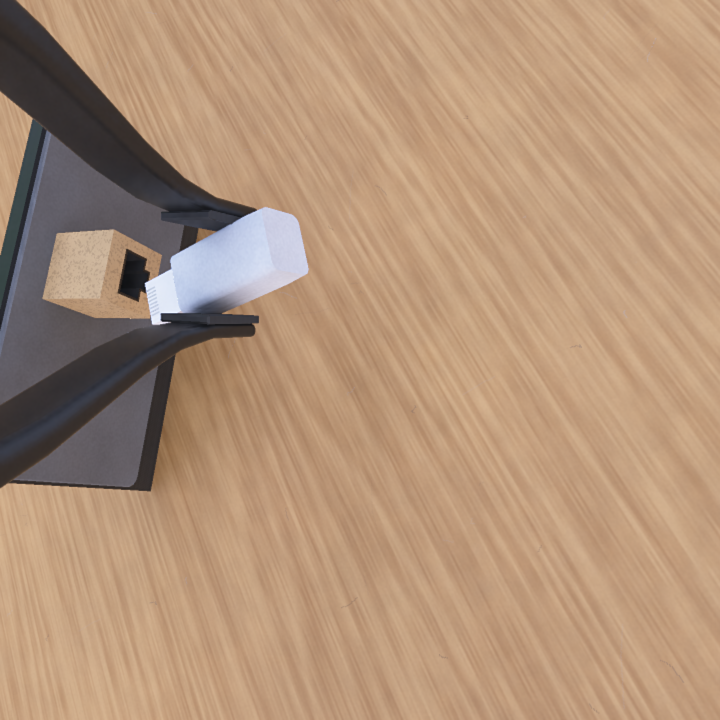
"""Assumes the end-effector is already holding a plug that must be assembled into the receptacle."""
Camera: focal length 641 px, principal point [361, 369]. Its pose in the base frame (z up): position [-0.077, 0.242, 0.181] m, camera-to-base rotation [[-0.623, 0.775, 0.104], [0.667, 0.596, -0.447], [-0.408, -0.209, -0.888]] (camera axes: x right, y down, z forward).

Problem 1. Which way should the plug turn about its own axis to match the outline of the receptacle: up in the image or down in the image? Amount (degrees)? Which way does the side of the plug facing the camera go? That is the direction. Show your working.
Across its tip, its midline runs from [154, 284] to [161, 325]
Matched to the receptacle, that would run from [158, 285] to [158, 324]
So it's rolled about 12° down in the image
So: Up, 12°
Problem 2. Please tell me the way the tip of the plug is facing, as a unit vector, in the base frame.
[0.75, -0.63, -0.22]
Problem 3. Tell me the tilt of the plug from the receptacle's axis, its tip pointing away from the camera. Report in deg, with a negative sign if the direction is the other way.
7
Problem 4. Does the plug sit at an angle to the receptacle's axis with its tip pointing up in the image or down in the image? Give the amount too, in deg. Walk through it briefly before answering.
Tip at [158, 304]
30 mm back along its center line: [233, 267]
If it were straight, that would be at [249, 304]
The difference has a component of 37.5 px up in the image
At about 4.01 px/mm, that's 37.5 / 4.01 = 9.4 mm
Its back end leans asin(9.4 / 30) = 18° that way, so its tip points down in the image
So: Down, 18°
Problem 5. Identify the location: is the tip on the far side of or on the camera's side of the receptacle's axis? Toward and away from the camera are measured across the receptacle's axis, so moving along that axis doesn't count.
Camera's side
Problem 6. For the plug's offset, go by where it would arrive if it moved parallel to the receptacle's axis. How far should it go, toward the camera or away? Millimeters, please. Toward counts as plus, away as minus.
-3.5 mm
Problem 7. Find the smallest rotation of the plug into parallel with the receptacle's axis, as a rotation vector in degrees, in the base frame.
[-10, -7, -15]
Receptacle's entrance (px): [132, 275]
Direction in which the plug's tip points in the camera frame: [-0.80, 0.25, 0.55]
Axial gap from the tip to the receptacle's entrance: 12.2 mm
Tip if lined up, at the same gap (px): [165, 274]
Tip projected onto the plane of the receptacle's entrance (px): [125, 304]
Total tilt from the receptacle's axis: 20°
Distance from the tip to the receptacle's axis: 8.9 mm
